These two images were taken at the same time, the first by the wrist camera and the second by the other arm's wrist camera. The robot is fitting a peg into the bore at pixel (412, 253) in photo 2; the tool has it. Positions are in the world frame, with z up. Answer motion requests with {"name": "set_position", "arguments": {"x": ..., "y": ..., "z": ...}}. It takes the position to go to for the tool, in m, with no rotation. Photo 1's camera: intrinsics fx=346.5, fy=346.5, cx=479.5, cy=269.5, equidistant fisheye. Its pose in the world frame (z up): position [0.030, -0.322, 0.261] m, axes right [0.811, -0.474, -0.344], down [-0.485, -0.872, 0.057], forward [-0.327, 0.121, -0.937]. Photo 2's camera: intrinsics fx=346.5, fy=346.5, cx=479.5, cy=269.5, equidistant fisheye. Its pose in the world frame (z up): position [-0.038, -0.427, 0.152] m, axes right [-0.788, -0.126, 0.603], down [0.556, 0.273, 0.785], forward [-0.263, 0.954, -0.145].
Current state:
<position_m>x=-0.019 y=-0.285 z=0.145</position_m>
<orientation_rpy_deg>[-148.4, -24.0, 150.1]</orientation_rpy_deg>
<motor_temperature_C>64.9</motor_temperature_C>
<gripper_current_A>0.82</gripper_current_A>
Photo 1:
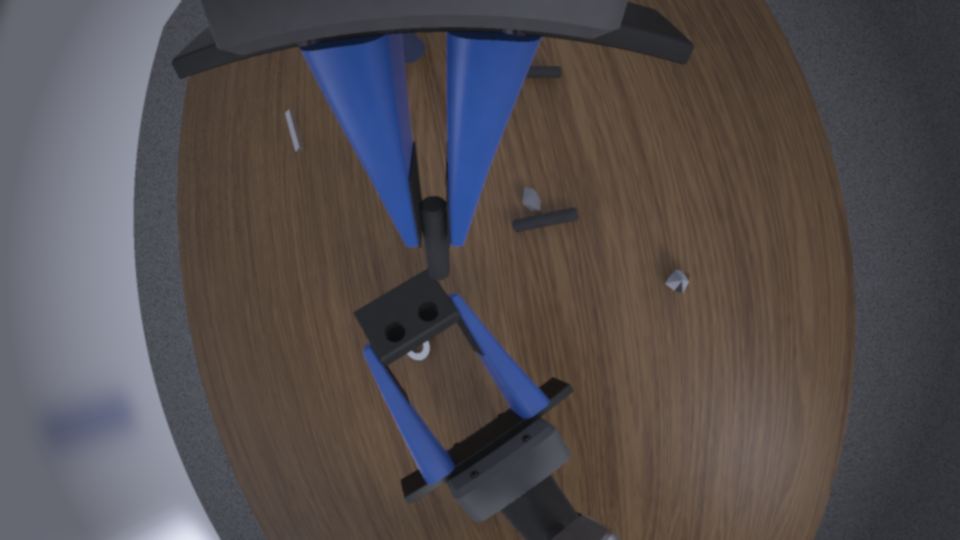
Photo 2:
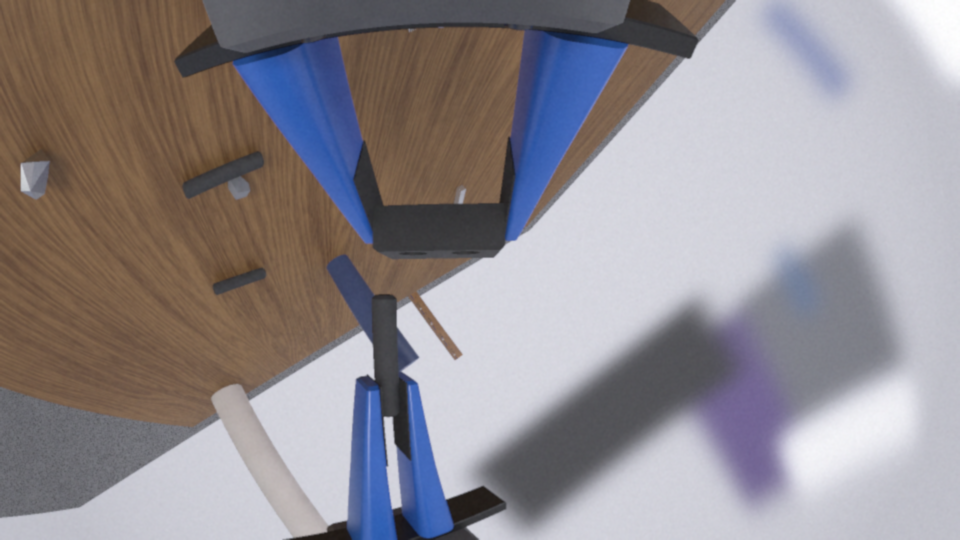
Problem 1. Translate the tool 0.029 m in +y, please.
{"name": "set_position", "arguments": {"x": -0.019, "y": -0.256, "z": 0.145}}
